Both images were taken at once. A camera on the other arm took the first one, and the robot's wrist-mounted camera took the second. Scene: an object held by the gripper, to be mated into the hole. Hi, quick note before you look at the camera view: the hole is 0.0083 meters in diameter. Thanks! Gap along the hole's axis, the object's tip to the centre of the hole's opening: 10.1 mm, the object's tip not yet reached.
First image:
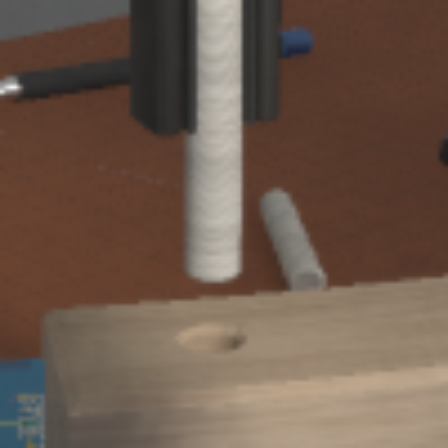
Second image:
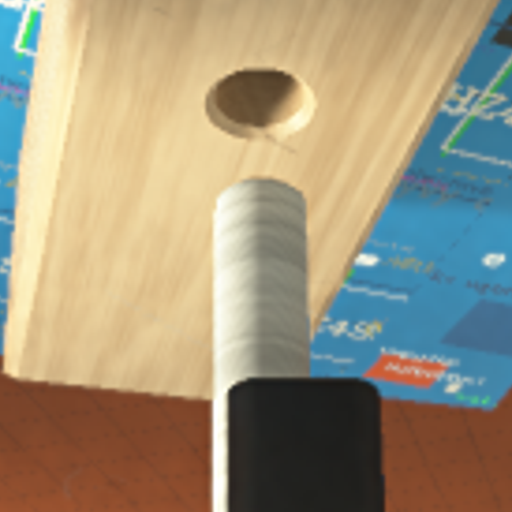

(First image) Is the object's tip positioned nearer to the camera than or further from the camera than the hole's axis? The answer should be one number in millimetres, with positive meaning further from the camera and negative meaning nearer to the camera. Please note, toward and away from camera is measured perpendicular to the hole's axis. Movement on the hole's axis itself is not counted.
0
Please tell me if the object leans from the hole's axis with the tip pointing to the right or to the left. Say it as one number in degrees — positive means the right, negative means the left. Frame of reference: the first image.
0
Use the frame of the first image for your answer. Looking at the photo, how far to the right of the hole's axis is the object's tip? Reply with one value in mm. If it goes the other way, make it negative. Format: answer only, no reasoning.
0
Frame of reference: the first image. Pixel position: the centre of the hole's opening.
[211, 338]
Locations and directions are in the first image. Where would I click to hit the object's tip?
[212, 275]
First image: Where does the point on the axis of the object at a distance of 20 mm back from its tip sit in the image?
[213, 144]
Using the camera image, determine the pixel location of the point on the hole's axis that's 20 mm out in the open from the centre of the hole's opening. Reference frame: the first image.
[213, 211]
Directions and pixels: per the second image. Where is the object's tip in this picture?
[261, 197]
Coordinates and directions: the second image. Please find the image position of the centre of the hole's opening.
[259, 105]
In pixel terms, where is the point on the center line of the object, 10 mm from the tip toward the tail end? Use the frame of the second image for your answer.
[261, 295]
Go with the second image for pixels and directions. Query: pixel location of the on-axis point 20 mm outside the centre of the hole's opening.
[261, 294]
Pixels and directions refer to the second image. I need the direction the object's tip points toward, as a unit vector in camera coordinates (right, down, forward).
[0.00, -0.90, 0.43]
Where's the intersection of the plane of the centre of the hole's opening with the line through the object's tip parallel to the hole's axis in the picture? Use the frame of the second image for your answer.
[260, 105]
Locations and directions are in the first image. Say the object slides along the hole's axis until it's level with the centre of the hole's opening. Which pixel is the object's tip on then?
[211, 338]
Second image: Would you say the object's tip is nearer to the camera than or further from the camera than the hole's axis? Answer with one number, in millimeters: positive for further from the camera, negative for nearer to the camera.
0
